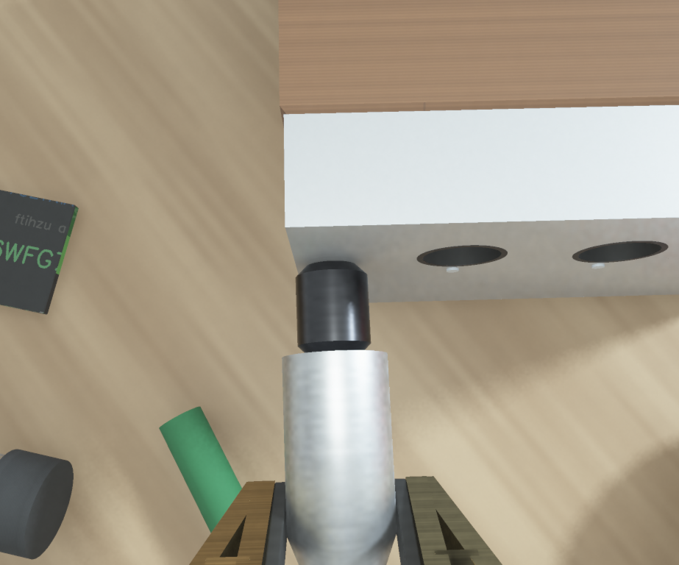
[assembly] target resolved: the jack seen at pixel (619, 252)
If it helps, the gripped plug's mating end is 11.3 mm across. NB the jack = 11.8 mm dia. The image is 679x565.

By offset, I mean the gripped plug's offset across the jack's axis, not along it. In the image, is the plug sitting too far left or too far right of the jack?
Left
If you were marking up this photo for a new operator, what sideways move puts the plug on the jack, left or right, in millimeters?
Right, 44 mm
